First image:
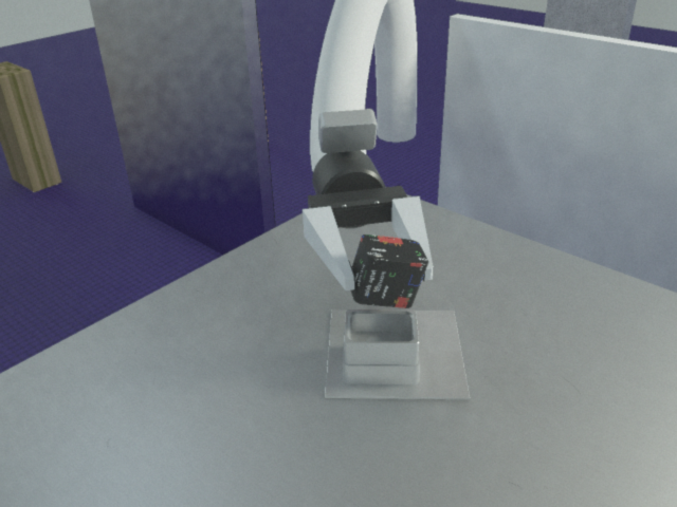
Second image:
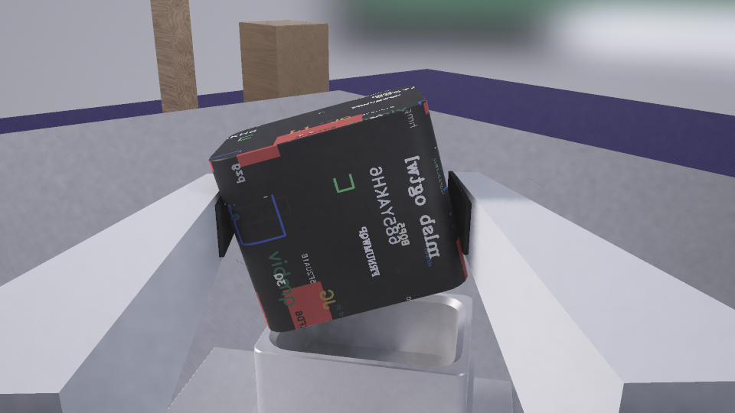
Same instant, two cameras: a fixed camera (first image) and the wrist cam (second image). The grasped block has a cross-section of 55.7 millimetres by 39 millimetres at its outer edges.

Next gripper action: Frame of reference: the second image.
Tilt the grasped block's top 15° right, pivoting on its lower end. Twist it 13° clockwise, as seen from its top. Shift the grasped block 0.2 cm right and 1.7 cm away from the camera. Then push it straight in.
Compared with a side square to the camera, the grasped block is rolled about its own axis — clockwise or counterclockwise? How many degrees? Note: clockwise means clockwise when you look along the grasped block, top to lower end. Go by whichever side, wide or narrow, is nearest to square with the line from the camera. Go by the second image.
Clockwise, 5°
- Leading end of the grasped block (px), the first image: (379, 293)
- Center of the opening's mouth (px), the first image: (381, 325)
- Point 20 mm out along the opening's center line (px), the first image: (381, 308)
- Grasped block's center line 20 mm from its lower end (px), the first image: (385, 275)
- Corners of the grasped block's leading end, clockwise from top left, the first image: (346, 277), (402, 282), (414, 309), (354, 304)
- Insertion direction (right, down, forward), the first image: [0.02, 0.84, 0.53]
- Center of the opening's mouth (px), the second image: (371, 320)
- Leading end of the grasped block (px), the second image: (365, 280)
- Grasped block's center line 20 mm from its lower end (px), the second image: (347, 217)
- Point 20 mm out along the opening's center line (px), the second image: (371, 265)
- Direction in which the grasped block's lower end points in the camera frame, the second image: [0.26, 0.92, 0.30]
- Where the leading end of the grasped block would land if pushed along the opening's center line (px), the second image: (365, 350)
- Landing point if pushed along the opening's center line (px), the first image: (379, 313)
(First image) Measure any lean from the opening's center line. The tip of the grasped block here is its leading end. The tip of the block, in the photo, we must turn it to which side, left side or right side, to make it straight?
right
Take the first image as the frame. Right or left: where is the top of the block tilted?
right
